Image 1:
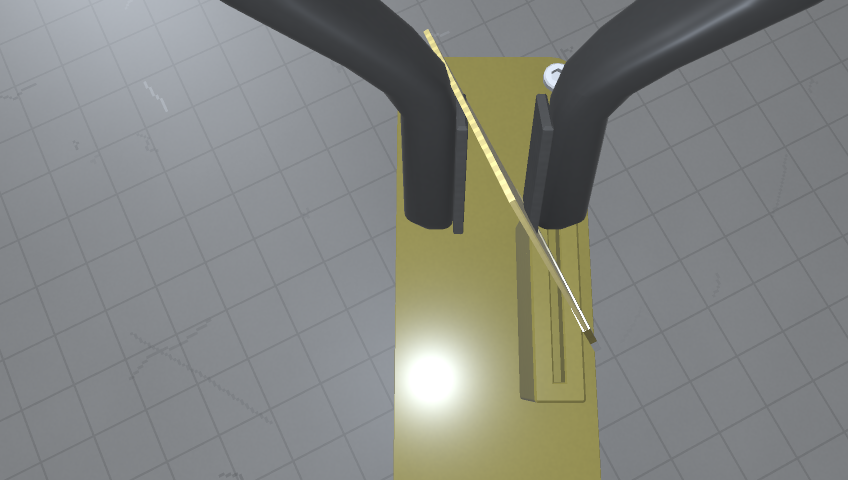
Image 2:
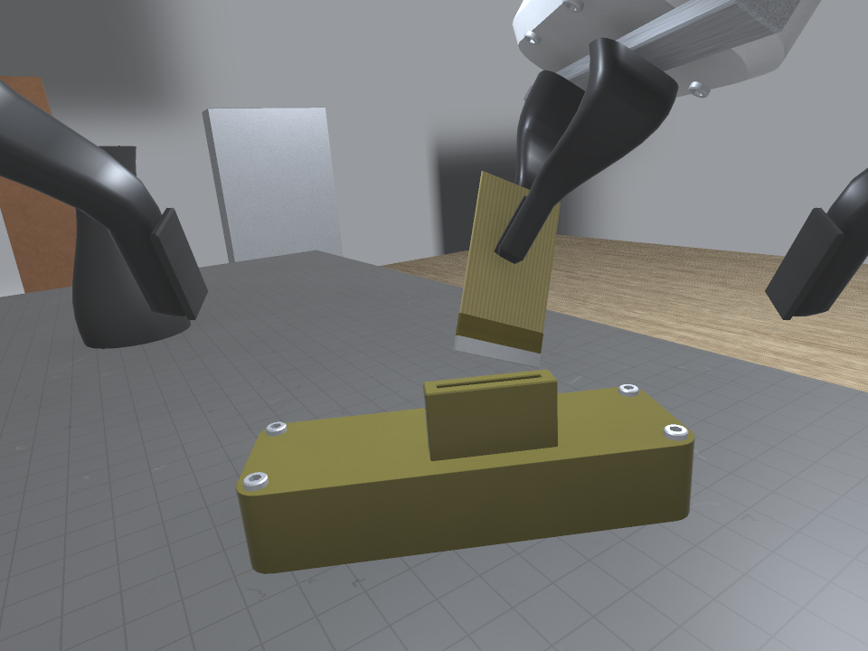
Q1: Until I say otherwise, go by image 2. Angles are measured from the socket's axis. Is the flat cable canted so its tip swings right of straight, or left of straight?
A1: Left

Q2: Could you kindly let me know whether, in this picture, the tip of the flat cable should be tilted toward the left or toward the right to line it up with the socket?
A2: The tip should be tilted toward the right.

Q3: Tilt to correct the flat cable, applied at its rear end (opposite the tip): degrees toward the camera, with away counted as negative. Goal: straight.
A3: 25°

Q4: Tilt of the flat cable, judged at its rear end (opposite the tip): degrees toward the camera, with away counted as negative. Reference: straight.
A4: -25°

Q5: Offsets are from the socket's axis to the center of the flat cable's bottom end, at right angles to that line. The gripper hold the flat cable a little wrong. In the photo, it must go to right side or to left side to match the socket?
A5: Left side

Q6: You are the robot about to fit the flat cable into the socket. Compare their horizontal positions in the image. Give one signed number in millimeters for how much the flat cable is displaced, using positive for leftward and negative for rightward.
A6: -2.7 mm

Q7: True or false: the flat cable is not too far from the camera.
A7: False

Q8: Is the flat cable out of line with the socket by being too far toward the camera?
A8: No

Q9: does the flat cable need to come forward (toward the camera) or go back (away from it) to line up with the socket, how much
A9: forward, 0.7 mm
